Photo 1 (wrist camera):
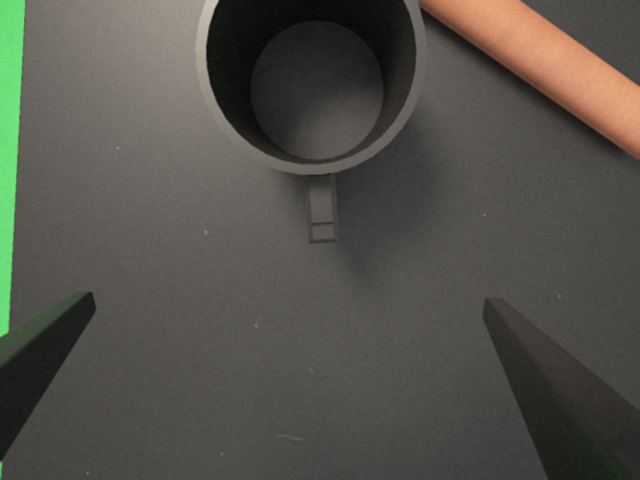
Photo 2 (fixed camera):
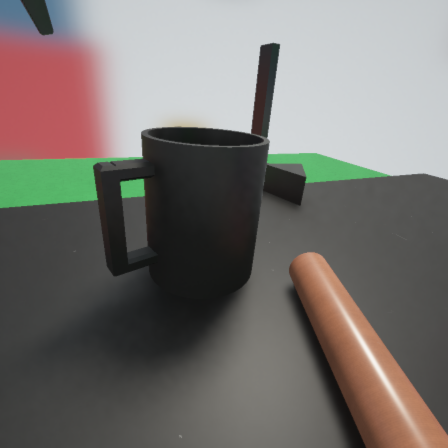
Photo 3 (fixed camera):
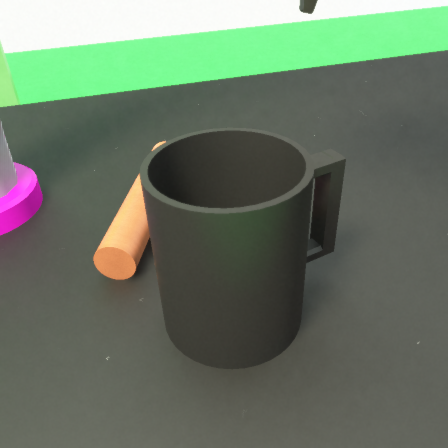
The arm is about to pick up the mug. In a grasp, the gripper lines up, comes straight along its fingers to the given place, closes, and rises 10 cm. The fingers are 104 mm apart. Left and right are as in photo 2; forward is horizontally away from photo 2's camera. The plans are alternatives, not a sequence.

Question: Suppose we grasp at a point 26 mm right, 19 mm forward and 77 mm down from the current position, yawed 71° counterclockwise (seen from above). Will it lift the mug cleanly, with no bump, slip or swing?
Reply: Yes

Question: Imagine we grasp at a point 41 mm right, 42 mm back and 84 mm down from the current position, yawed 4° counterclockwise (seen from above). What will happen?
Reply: A finger hits the mug on the way in.

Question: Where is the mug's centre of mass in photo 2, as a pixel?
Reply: [195, 217]
